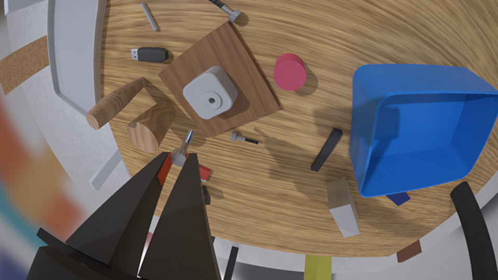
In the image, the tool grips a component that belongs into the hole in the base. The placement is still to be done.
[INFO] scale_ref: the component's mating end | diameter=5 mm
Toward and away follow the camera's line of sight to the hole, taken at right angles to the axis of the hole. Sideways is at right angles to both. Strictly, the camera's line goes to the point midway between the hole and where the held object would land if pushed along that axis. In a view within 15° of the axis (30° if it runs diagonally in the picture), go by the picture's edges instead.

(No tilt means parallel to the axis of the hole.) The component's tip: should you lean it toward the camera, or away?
toward

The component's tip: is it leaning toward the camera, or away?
away

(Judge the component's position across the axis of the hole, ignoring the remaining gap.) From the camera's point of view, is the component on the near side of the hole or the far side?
The far side.

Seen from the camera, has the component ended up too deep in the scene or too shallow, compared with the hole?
Too deep

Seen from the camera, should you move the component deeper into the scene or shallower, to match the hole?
Shallower

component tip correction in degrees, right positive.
5
